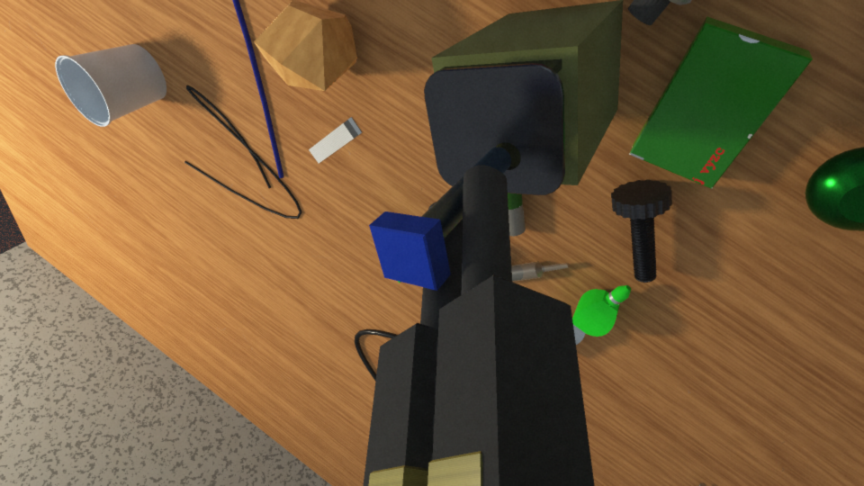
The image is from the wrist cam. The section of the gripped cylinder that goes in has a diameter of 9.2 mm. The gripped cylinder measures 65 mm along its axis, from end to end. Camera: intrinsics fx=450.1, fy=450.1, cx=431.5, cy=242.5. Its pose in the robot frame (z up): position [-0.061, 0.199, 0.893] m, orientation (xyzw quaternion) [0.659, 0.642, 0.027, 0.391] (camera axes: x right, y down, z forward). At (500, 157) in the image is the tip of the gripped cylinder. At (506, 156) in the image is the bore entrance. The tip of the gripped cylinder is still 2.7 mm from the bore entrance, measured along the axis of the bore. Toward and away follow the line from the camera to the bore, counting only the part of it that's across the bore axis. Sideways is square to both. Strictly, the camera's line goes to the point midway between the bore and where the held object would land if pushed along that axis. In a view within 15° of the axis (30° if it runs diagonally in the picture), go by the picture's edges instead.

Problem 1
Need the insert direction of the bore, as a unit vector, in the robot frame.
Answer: [0.00, 0.00, -1.00]
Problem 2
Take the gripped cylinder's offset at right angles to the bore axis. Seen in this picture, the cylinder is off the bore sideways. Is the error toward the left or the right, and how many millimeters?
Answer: Toward the left, 1.4 mm
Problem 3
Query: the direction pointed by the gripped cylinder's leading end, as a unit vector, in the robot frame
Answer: [0.00, 0.04, -1.00]
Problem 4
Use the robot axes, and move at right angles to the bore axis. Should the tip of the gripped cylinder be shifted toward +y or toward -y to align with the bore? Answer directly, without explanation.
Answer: +y
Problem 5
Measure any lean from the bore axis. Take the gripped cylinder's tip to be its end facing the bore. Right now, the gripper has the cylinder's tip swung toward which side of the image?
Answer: Right
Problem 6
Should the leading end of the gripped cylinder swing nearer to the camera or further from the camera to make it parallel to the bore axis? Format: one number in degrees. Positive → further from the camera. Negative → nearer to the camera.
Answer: +2
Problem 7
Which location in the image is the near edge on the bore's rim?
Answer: (515, 146)
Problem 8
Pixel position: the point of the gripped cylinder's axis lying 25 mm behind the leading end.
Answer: (469, 189)
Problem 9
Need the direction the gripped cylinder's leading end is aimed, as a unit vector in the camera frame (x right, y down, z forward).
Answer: [0.51, -0.54, 0.67]
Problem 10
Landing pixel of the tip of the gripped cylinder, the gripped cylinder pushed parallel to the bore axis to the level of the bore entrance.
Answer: (503, 154)
